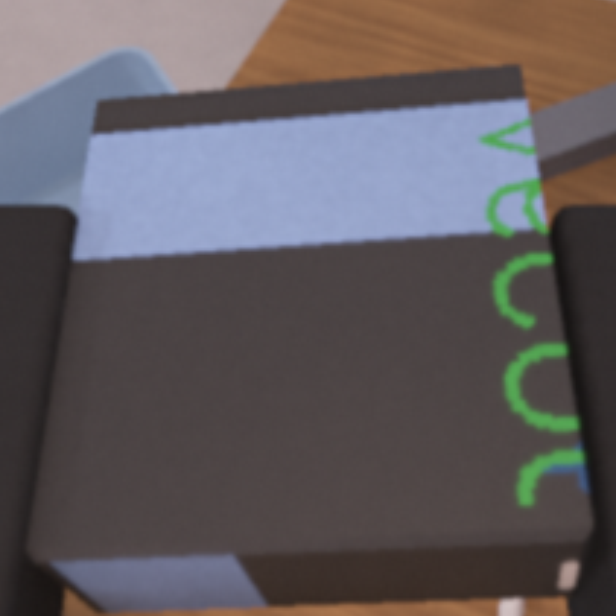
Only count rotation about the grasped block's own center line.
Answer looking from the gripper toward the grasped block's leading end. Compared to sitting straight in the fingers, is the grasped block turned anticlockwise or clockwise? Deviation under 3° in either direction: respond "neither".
anticlockwise
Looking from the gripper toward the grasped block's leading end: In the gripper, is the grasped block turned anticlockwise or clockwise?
anticlockwise
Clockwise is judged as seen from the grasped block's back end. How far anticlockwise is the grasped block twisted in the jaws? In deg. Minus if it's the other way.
7.6
